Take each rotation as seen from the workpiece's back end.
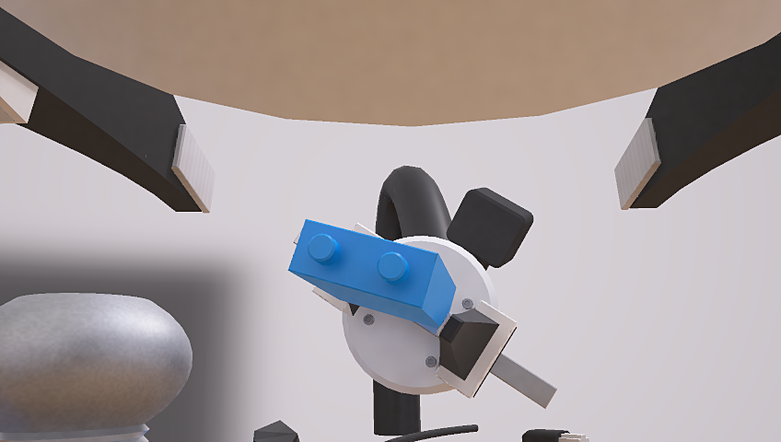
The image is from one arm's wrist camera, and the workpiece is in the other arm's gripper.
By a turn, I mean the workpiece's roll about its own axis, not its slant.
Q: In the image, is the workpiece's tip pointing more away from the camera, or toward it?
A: toward

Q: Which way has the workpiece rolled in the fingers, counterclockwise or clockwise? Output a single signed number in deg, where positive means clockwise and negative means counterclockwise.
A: 17

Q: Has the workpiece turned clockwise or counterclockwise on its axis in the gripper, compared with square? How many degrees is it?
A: 17° clockwise
